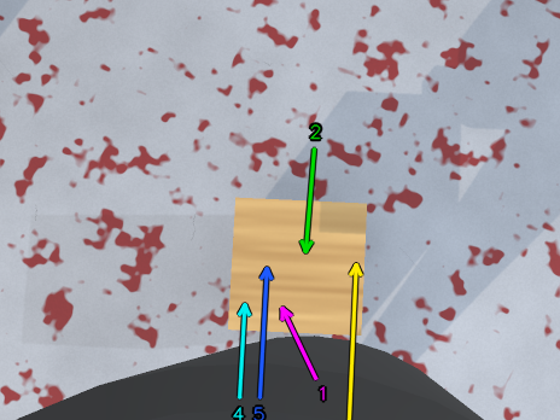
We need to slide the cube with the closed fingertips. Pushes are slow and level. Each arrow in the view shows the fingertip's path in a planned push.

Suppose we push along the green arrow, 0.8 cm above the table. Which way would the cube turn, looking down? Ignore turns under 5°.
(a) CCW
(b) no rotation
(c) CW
b
